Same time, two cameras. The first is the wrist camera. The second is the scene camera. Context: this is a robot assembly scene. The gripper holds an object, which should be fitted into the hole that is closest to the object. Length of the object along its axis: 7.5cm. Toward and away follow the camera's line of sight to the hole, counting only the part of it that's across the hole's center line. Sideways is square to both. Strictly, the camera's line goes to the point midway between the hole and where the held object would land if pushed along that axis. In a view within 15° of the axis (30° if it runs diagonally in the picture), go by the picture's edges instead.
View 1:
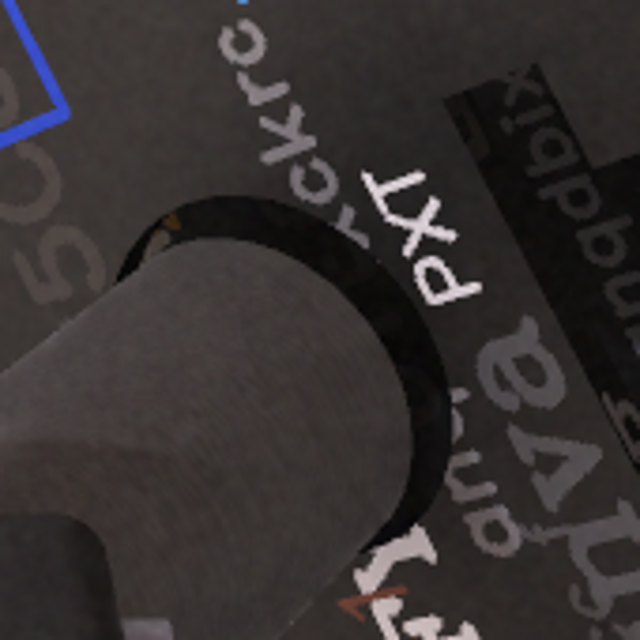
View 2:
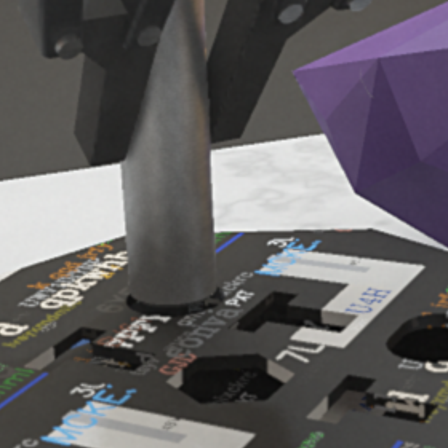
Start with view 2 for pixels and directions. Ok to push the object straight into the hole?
Yes. It's lined up and straight, so guide it straight in.
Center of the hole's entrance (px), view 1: (274, 377)
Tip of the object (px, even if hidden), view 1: (264, 389)
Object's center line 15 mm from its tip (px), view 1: (126, 516)
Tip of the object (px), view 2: (173, 293)
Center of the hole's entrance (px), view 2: (175, 297)
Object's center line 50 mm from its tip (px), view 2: (159, 60)
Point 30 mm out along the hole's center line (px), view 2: (167, 162)
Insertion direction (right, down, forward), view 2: [0.08, 0.91, 0.40]
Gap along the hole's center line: 1.1 mm
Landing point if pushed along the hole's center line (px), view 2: (173, 298)
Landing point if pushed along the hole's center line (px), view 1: (273, 381)
